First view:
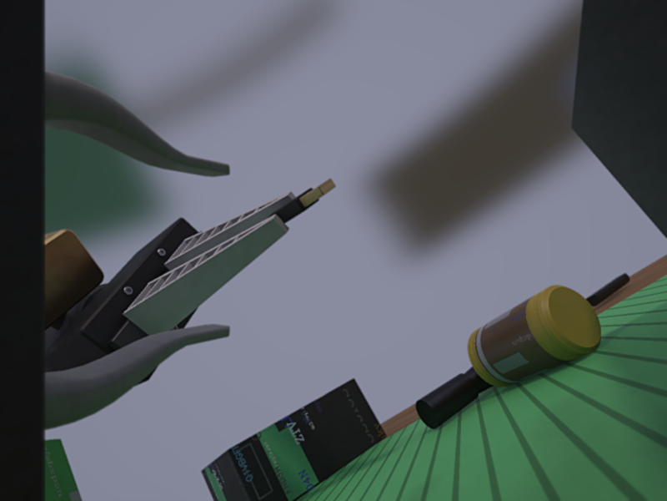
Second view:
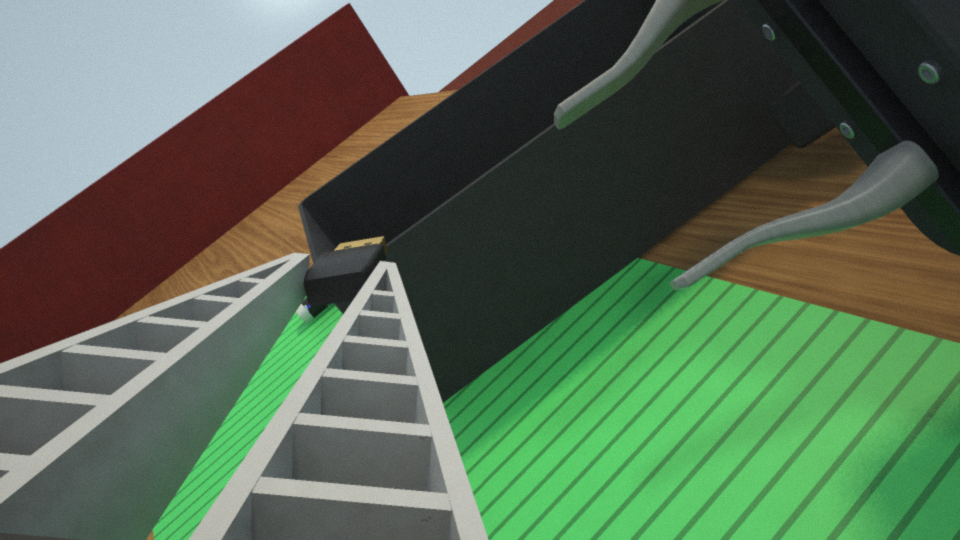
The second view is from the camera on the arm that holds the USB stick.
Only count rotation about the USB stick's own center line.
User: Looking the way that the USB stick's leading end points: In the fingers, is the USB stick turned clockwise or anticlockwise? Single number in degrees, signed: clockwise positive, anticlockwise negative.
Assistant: -16

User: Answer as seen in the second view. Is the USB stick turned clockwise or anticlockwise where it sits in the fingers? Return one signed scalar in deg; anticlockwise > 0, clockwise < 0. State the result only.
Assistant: 16

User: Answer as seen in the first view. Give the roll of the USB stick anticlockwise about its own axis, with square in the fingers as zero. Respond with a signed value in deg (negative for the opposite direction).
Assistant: -16

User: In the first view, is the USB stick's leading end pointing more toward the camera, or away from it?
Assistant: Toward
